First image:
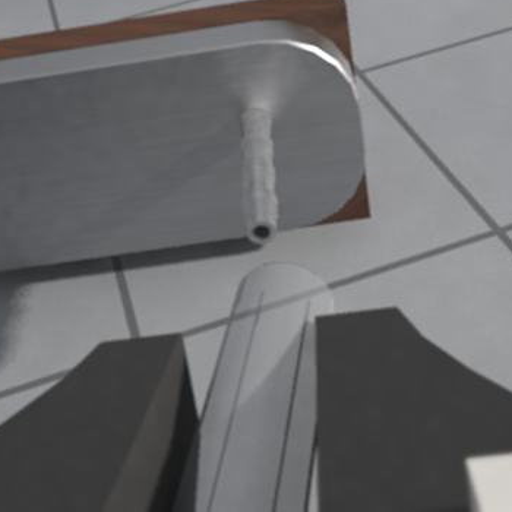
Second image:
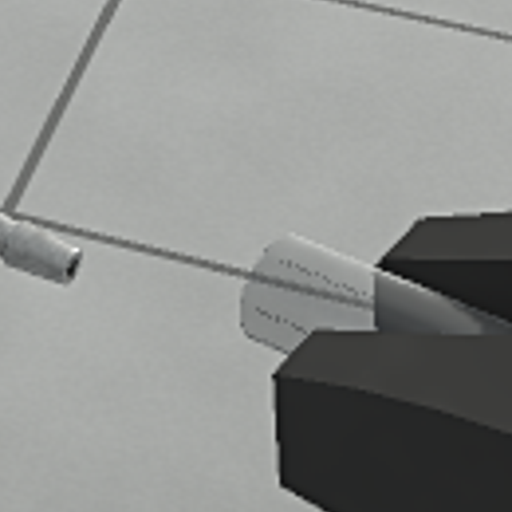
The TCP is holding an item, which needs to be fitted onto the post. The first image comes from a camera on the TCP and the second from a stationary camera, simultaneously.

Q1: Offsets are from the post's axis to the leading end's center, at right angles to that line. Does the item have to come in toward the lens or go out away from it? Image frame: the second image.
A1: out
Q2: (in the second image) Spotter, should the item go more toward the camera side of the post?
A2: No
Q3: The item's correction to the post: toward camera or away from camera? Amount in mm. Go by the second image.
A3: Away from camera, 1 mm.
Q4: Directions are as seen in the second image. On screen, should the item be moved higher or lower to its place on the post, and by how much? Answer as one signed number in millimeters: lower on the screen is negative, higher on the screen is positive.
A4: -5 mm
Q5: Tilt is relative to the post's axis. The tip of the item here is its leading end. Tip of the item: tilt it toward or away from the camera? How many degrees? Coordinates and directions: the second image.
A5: Toward, 12°
